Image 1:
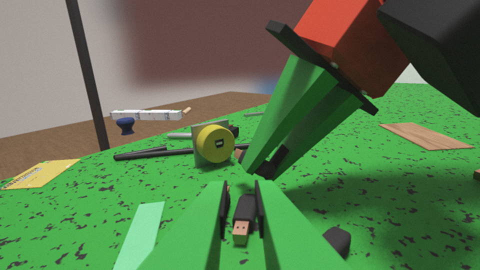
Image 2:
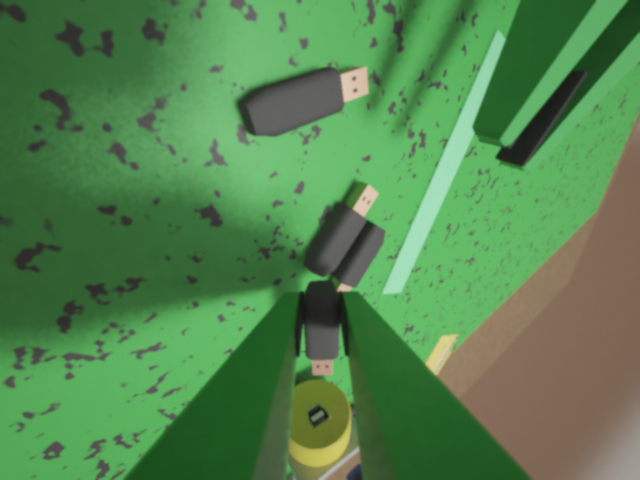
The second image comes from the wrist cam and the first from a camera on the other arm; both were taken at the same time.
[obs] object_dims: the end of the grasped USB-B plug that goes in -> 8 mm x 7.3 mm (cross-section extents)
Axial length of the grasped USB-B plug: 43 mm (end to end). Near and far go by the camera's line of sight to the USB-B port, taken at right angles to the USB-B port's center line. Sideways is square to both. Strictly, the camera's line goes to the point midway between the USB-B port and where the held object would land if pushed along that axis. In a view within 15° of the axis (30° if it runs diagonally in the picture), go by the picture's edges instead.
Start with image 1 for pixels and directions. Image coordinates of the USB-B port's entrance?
x=219, y=143

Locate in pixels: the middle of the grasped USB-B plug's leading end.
x=237, y=153

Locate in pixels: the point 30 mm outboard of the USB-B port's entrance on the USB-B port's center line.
x=235, y=152

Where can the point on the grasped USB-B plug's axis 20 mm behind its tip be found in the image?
x=251, y=161

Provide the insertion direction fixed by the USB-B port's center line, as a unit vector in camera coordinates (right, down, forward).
[-0.52, -0.23, 0.82]

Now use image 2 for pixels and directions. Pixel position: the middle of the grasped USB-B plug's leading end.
x=322, y=367

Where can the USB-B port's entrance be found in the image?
x=317, y=415

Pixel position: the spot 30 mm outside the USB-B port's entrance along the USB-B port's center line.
x=316, y=377

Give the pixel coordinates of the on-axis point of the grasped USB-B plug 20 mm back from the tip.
x=321, y=334

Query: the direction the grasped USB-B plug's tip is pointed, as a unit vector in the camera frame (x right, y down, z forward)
[0.02, 0.86, 0.51]

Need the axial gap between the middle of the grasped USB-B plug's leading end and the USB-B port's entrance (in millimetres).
37.3

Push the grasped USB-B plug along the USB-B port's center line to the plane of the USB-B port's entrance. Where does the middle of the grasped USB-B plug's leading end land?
x=323, y=416

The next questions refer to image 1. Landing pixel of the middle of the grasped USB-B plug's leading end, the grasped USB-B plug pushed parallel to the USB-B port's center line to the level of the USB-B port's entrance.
x=217, y=142

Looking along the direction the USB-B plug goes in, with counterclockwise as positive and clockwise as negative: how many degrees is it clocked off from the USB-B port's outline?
-33.2°

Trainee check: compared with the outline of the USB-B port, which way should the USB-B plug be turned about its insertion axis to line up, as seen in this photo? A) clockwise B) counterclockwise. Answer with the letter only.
B

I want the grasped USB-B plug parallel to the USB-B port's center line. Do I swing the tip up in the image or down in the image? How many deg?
0.0°

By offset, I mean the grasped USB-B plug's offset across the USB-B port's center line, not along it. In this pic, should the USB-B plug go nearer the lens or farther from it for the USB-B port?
Farther

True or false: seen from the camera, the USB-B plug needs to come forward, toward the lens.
False

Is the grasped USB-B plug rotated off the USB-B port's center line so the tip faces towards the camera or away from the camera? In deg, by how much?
0.0°

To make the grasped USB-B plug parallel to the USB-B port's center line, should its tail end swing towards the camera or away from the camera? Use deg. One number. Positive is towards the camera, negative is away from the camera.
0.0

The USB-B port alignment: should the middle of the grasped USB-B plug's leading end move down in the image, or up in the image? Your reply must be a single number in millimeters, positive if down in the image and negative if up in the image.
0.3
